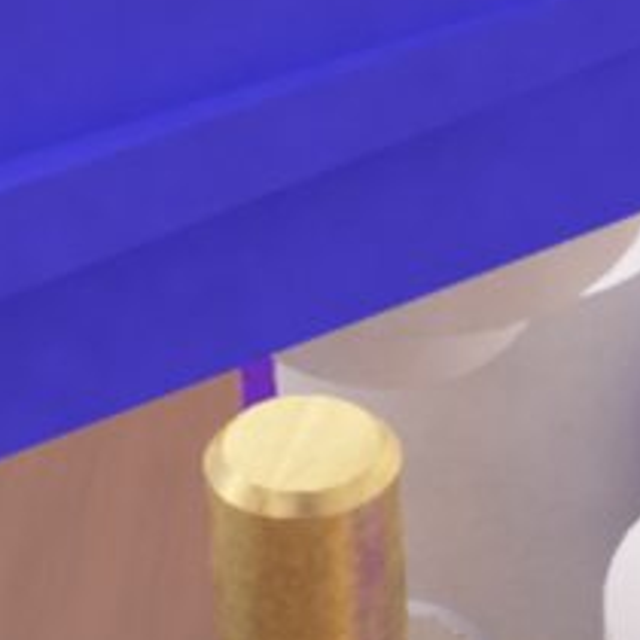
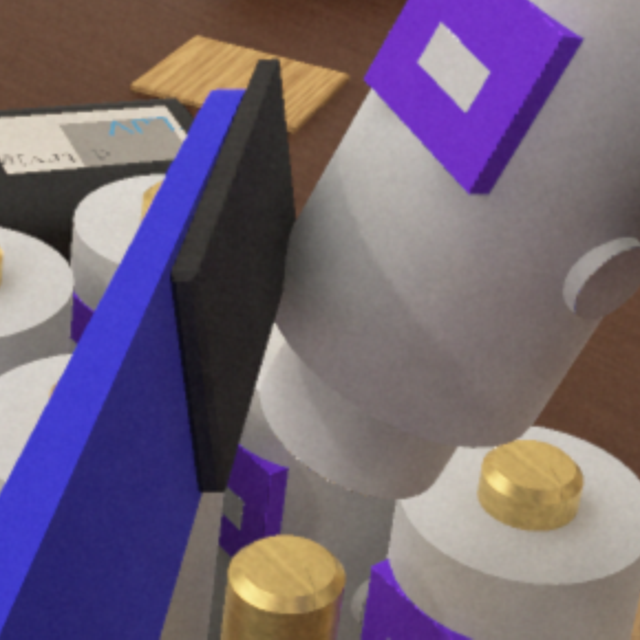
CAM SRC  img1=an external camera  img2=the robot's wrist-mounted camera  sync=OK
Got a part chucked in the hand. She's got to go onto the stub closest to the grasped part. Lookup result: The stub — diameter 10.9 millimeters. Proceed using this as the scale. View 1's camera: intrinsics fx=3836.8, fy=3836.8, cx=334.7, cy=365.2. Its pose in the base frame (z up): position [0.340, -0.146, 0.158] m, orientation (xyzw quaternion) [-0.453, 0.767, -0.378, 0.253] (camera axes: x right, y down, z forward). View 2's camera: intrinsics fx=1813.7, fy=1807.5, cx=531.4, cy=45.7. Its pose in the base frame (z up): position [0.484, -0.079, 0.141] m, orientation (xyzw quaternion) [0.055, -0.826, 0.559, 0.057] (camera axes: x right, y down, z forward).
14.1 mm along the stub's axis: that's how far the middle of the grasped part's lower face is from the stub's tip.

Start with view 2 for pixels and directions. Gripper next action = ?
Swing the part's upper end 20° to the left, pivoting on its leading end. Shift the part 4 mm to the left and 3 mm toward the viewer. Then push it straight on.
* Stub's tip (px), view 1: [301, 442]
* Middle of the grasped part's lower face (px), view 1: [368, 250]
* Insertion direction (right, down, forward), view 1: [0.05, 0.81, 0.59]
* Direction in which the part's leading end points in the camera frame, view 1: [-0.12, 0.59, 0.80]
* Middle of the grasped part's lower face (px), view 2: [349, 428]
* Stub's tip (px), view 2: [288, 565]
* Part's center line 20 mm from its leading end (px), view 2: [452, 261]
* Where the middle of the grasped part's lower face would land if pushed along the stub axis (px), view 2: [332, 552]
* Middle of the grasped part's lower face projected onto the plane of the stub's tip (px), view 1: [378, 462]
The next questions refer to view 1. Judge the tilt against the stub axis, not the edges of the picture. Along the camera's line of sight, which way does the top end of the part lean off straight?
Toward the camera
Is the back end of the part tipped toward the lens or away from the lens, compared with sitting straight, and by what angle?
Toward the lens, 18°
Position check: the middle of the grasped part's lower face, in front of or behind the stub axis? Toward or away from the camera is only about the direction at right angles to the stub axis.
In front
